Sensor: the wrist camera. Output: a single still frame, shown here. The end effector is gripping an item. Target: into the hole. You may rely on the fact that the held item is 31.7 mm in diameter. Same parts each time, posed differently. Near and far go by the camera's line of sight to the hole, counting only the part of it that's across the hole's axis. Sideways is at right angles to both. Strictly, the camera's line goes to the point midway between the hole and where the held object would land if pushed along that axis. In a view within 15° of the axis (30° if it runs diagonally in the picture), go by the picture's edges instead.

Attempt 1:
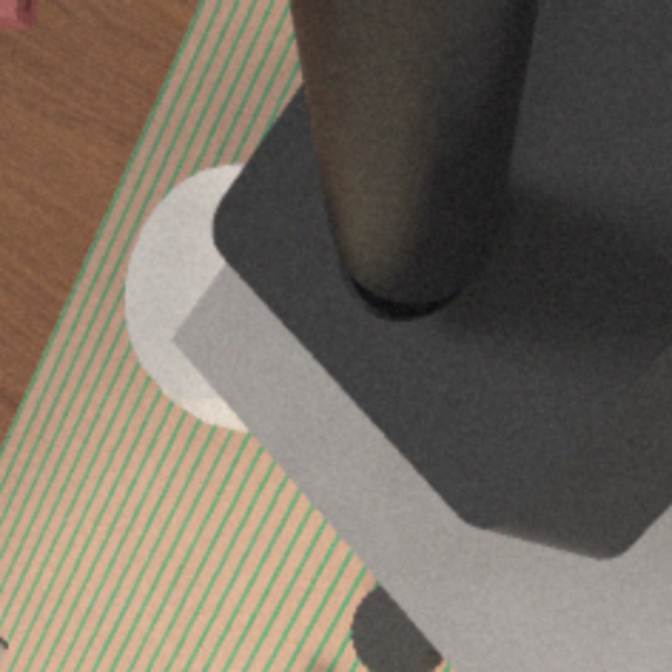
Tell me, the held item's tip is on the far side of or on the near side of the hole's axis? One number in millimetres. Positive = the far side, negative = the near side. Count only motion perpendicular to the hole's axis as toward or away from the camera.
-5.9
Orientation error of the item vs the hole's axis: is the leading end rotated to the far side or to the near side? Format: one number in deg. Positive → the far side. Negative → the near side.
23
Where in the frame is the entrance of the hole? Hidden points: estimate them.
(411, 232)

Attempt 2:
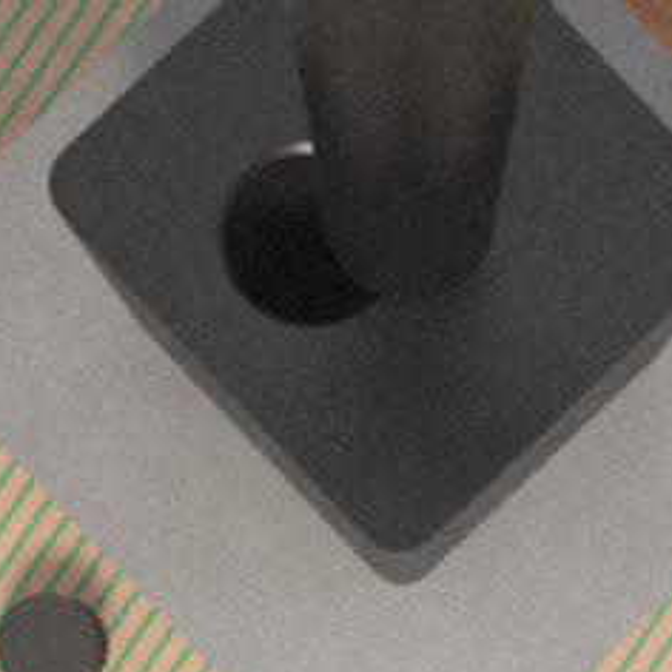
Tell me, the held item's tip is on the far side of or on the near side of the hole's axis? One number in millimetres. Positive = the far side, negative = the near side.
1.0
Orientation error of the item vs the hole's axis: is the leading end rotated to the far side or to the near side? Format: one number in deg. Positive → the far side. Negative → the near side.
0
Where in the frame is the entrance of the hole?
(311, 235)

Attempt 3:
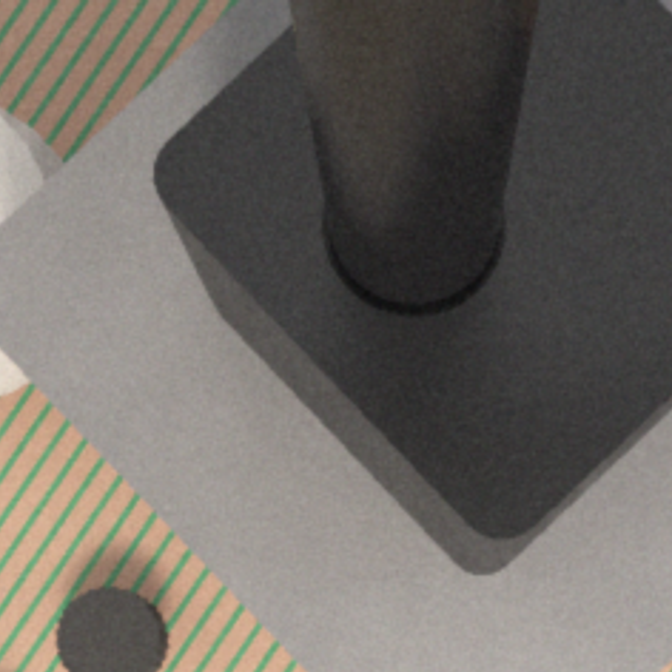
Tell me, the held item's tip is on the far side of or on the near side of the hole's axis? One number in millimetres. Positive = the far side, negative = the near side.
0.0
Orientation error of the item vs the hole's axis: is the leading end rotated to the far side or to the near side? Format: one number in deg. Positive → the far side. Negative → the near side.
0
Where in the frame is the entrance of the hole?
(414, 225)

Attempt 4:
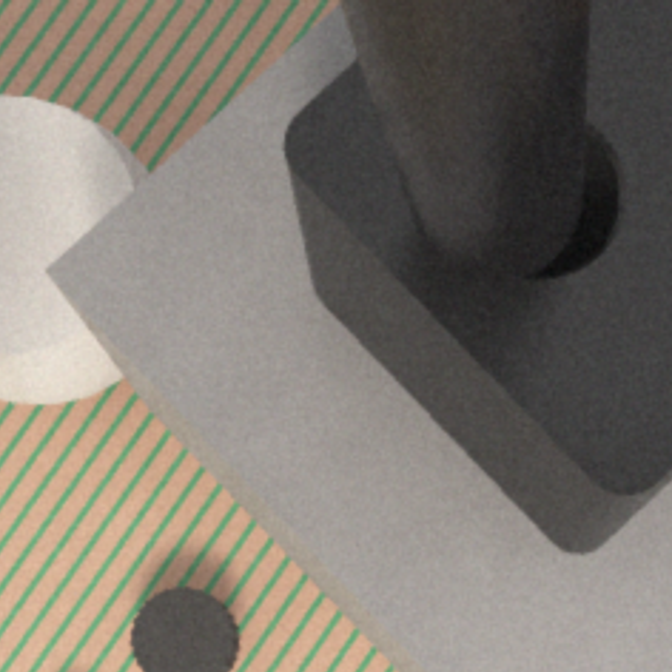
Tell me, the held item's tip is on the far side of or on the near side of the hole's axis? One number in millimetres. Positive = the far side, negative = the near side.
-6.9
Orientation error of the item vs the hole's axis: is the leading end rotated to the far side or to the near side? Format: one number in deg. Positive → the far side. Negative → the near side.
6
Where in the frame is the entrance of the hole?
(537, 192)
